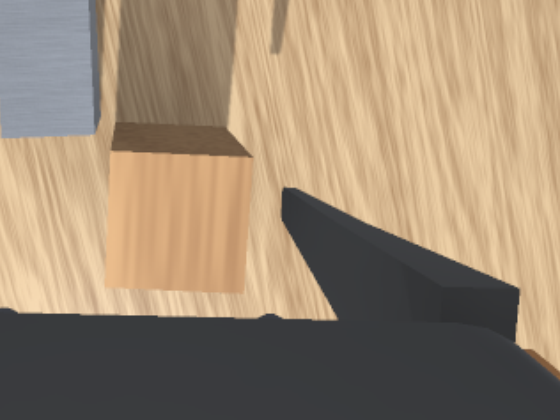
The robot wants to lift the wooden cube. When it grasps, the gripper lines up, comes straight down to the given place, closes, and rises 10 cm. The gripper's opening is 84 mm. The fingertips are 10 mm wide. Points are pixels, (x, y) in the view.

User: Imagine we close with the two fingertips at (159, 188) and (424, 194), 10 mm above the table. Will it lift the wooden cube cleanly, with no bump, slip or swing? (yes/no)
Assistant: no
